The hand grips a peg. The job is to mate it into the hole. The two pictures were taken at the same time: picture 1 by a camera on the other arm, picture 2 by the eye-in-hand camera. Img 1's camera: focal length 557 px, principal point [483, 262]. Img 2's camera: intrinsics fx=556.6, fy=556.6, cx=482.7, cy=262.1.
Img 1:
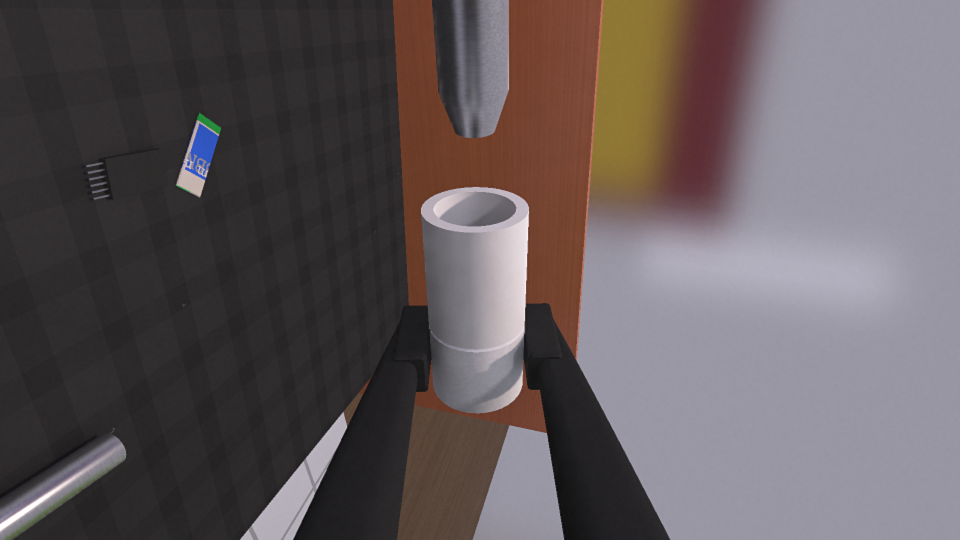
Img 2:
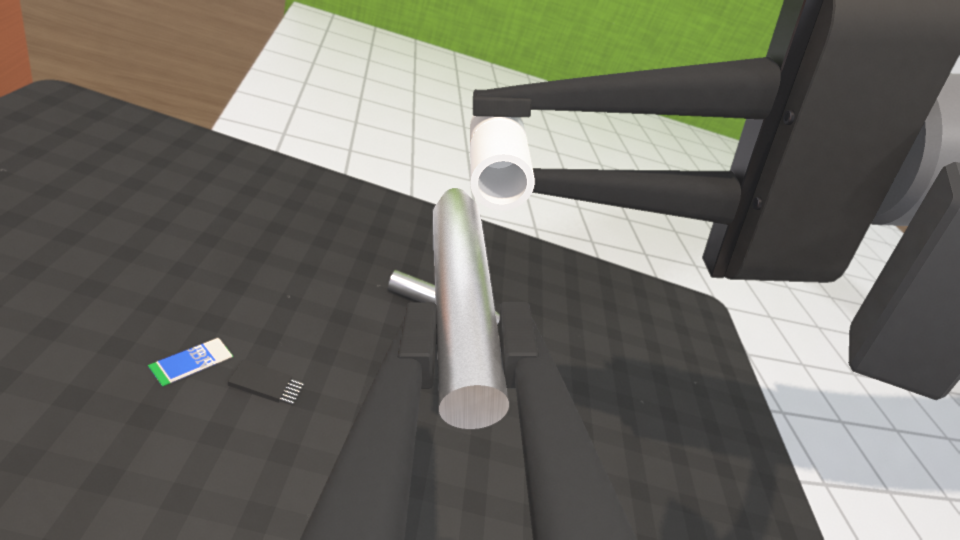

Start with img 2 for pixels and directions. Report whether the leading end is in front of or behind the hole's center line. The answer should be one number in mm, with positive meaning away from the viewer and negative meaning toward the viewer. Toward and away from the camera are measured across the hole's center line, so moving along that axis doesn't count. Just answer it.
-1
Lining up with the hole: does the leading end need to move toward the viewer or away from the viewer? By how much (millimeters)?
1 mm away
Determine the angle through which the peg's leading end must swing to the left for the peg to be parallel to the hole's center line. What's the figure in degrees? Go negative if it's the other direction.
-4
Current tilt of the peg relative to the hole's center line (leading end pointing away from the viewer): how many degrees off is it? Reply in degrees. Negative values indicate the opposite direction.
-1
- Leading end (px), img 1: [474, 130]
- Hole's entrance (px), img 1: [474, 208]
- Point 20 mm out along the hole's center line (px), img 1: [473, 105]
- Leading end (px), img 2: [454, 199]
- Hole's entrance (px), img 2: [502, 183]
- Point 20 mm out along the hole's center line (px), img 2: [505, 216]
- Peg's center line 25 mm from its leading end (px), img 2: [459, 247]
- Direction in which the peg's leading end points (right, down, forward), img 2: [-0.09, -0.62, 0.78]
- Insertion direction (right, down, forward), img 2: [-0.02, -0.61, 0.79]
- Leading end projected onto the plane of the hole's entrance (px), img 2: [455, 182]
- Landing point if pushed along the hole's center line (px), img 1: [475, 178]
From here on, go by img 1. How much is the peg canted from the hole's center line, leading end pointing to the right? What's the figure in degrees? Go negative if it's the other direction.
1
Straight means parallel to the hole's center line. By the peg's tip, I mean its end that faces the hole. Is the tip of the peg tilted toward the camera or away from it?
away
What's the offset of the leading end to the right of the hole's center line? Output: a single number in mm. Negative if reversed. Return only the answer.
0
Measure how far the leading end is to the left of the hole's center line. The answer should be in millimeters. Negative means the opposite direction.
0
